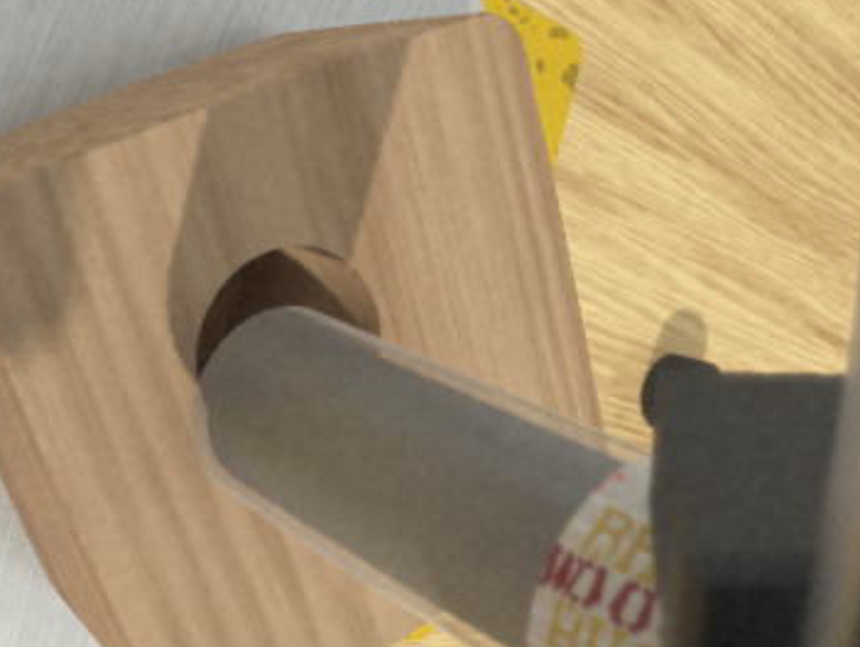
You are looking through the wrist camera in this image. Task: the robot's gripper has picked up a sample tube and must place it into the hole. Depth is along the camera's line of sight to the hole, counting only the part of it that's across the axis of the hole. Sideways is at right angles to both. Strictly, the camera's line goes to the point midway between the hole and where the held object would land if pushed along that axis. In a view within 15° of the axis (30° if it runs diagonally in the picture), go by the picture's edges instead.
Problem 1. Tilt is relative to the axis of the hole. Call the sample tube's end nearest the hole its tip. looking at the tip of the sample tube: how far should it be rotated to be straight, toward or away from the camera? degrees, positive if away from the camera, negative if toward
+10°

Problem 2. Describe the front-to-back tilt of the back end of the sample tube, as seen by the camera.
Leaning away from the camera

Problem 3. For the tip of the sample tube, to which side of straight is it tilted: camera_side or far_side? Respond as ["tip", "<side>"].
["tip", "camera_side"]

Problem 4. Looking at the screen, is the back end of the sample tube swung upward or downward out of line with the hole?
downward

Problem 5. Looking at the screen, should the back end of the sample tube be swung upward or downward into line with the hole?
upward

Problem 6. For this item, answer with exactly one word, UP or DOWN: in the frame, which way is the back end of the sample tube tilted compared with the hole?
DOWN

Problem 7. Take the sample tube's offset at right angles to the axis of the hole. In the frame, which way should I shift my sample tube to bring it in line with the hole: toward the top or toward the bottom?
top

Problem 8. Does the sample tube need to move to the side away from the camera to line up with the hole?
Yes
